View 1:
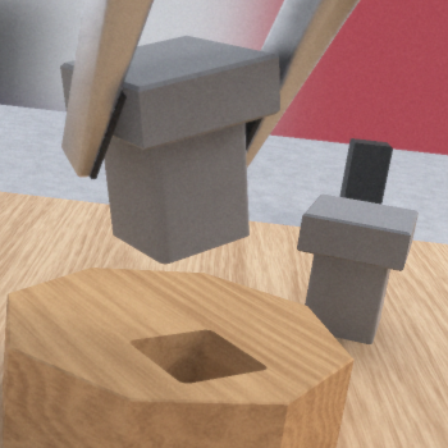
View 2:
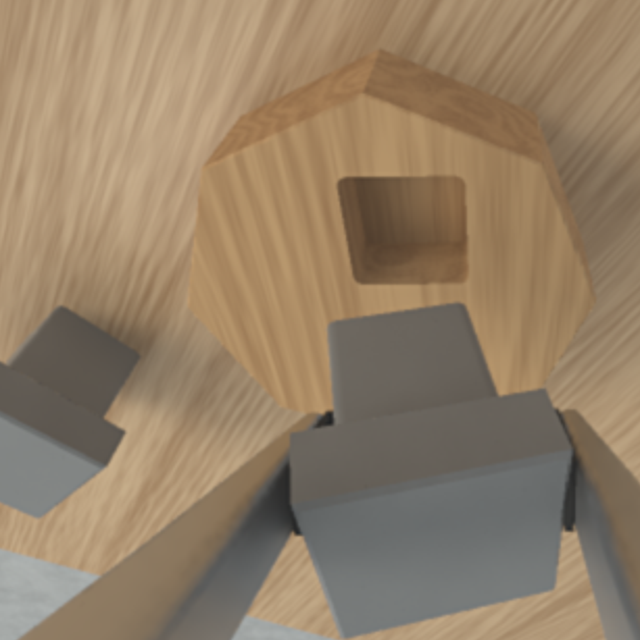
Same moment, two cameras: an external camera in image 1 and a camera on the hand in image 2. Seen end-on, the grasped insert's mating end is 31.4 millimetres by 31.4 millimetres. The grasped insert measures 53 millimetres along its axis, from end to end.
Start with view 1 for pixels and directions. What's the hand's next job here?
Swing the grasped insert's tail end 11° right and 8° to the far side, pivoting on its leading end. Shift the grasped insert 9.9 mm right and 11.9 mm to the near side. Then slide it straight in.
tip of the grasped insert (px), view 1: (179, 233)
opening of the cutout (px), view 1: (197, 354)
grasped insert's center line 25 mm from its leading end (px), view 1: (173, 154)
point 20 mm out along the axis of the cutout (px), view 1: (205, 293)
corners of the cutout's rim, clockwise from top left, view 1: (126, 340), (209, 328), (270, 368), (182, 384)
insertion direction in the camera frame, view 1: [-0.10, 0.93, 0.35]
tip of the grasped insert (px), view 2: (404, 364)
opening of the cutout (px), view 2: (406, 233)
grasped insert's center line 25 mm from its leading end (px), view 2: (421, 441)
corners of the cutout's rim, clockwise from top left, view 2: (334, 177), (465, 175), (469, 283), (354, 285)
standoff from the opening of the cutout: 33.6 mm
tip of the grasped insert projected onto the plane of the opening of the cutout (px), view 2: (415, 283)
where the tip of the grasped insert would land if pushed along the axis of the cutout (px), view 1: (167, 335)

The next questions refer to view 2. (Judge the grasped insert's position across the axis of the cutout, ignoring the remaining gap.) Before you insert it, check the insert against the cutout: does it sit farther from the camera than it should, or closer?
Farther

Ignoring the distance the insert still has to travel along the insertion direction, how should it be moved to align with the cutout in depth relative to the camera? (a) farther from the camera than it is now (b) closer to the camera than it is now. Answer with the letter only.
b
